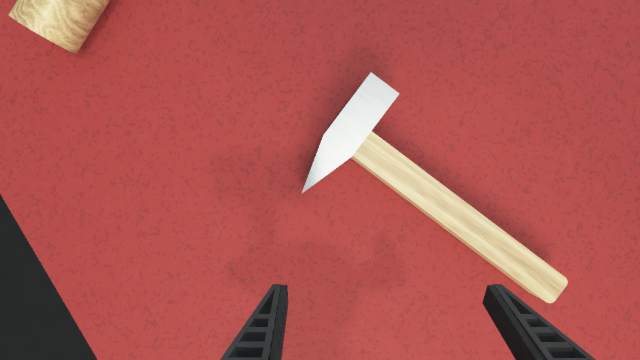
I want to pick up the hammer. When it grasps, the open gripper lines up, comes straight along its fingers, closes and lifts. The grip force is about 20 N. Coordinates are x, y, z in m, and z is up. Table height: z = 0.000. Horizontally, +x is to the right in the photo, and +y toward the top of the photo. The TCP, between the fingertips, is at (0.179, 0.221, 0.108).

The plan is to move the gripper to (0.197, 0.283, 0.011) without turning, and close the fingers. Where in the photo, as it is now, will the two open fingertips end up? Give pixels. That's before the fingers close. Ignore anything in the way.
(334, 135) and (433, 134)

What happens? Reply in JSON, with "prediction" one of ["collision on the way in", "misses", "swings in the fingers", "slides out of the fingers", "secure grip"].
{"prediction": "collision on the way in"}

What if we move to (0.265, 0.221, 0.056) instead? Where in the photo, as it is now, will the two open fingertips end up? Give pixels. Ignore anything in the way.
(480, 253) and (609, 253)

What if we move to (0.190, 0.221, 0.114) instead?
(322, 301) and (533, 301)
